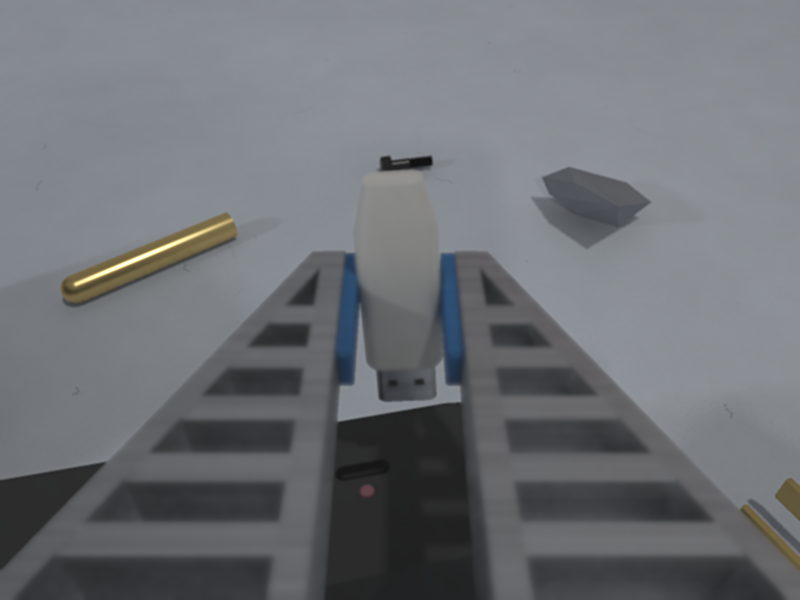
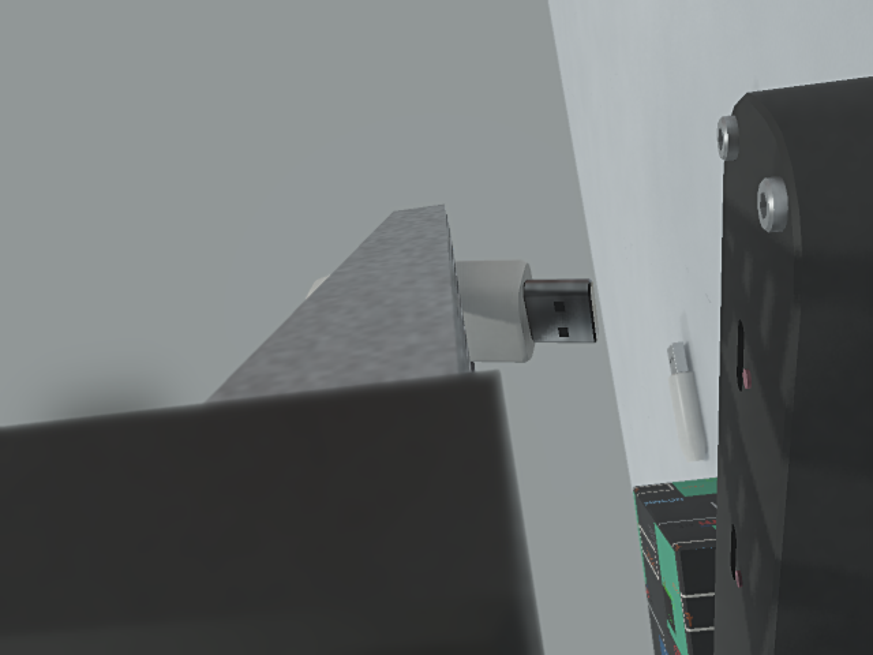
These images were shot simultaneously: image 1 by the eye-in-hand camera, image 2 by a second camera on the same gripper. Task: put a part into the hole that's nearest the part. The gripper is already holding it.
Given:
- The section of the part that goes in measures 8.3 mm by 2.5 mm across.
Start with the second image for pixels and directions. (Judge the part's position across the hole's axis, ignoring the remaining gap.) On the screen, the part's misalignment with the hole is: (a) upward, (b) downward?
(a) upward
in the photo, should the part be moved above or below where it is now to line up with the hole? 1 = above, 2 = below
2
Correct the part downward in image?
Yes
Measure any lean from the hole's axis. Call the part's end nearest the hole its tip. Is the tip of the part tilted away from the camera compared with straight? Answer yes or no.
no
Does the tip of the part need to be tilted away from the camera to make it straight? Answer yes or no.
yes
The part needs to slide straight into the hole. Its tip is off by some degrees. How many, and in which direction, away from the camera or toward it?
9 degrees, toward the camera.
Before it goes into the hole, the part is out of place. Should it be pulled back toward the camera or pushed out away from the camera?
Pushed out
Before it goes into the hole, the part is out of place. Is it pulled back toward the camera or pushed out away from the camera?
Pulled back
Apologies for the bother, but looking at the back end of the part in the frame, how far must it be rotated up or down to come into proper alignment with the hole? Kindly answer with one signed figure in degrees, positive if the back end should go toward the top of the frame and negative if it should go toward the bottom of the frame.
-5°
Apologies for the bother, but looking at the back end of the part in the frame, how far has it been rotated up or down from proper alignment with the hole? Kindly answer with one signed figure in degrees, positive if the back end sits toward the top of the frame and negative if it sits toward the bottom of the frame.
+5°
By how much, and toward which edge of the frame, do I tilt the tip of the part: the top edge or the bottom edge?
5° toward the top edge
